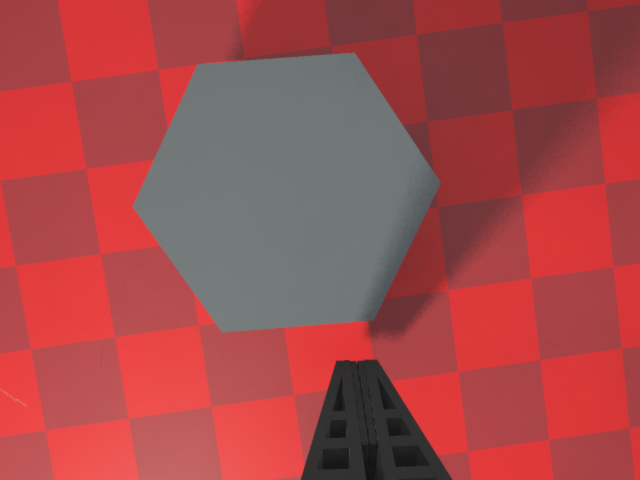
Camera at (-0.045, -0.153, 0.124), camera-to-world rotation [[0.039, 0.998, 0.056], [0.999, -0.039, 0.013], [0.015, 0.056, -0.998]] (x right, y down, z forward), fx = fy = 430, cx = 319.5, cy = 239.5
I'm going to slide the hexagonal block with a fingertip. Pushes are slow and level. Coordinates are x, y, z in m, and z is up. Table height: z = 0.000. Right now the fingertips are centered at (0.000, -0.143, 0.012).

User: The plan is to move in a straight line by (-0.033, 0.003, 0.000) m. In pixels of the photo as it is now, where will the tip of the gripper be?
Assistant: (362, 261)

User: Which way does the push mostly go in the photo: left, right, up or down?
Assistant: up

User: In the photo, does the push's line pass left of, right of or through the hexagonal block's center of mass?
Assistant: Right of it

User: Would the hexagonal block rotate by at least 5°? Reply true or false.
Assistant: true

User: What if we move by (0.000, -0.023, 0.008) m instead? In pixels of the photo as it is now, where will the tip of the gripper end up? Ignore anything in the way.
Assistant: (266, 402)

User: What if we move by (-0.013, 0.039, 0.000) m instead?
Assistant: (500, 331)

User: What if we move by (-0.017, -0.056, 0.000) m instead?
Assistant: (141, 331)

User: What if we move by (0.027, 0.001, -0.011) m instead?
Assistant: (359, 458)
